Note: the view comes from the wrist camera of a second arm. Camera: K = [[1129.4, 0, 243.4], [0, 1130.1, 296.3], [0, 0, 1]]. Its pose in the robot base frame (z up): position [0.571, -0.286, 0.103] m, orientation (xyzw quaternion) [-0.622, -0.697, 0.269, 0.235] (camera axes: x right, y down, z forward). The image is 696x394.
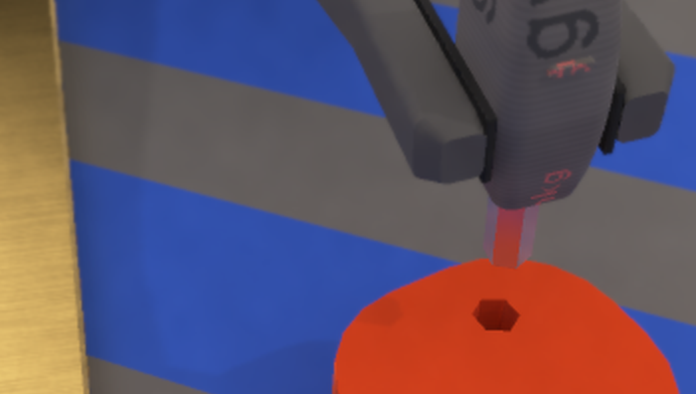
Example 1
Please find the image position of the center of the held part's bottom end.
(507, 252)
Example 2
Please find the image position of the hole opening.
(495, 314)
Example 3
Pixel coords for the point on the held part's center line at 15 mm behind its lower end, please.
(523, 127)
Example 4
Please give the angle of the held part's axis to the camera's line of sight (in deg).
42
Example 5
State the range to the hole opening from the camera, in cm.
11.4 cm
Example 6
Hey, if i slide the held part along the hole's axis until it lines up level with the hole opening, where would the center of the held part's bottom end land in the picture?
(488, 332)
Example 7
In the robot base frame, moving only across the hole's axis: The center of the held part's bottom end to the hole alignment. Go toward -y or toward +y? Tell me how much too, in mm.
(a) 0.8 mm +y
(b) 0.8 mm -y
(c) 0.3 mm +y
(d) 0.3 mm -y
a
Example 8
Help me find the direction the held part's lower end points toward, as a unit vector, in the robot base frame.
[-0.05, 0.08, -1.00]
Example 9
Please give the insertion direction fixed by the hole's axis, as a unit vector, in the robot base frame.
[0.00, 0.00, -1.00]
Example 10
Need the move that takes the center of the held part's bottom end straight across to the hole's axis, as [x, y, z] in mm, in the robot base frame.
[-2.3, 0.8, 0.0]
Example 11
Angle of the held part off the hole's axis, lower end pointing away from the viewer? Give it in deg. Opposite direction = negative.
4
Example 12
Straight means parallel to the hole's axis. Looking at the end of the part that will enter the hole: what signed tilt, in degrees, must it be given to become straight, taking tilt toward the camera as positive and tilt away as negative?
4°
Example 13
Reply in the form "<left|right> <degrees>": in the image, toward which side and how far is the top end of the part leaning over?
left 4
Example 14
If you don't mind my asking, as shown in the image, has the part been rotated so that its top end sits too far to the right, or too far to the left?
Its top end sits 4° too far to the left.
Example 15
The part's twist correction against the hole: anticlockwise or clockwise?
The twist correction is anticlockwise.
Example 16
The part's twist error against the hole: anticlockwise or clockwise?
The twist error is clockwise.
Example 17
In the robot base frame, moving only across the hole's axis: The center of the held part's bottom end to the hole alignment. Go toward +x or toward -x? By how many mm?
2.3 mm -x
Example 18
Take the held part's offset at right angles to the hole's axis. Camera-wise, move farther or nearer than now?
Farther
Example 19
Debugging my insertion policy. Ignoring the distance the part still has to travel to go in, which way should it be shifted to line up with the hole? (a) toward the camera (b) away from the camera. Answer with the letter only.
b
